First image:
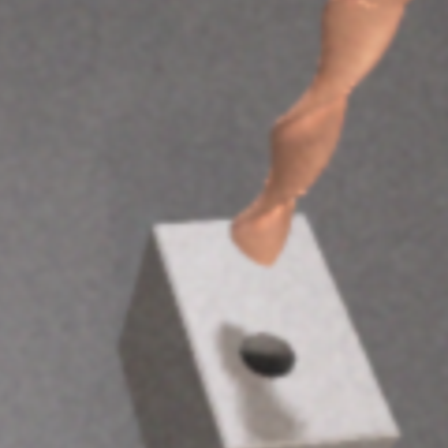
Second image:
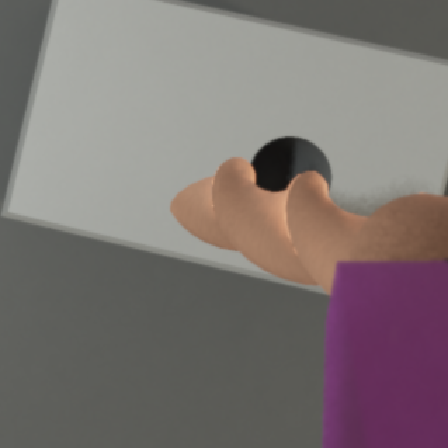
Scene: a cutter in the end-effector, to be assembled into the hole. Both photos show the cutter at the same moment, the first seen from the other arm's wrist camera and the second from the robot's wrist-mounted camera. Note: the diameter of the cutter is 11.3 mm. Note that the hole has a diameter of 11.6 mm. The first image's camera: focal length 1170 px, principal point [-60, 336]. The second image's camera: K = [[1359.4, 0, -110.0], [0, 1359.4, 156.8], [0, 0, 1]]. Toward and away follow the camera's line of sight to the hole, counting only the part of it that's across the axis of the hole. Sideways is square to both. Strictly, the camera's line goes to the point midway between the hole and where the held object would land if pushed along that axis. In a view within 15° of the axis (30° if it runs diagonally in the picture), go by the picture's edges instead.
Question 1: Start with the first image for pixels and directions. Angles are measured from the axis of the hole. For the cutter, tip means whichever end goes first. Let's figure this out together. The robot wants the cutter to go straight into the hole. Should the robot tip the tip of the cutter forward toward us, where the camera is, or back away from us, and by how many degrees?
Forward toward us, 6 degrees.
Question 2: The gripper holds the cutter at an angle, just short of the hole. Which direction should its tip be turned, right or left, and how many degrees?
Right, 3 degrees
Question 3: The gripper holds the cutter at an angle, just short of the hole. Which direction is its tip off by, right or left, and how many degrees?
Left, 3 degrees
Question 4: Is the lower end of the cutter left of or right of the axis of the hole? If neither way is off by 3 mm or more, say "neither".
Left
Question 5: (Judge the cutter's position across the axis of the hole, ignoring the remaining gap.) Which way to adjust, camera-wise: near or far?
Near.
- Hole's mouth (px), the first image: [267, 355]
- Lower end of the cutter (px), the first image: [251, 247]
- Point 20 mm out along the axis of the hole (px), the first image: [296, 294]
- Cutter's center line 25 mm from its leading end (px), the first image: [289, 166]
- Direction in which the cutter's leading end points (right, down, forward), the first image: [-0.05, 0.51, 0.86]
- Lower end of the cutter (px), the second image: [211, 196]
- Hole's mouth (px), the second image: [289, 177]
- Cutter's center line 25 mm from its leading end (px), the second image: [266, 214]
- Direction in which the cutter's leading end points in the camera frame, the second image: [0.00, -0.05, 1.00]
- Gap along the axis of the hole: 19.7 mm
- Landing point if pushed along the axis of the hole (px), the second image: [192, 191]
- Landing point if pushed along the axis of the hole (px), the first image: [226, 308]
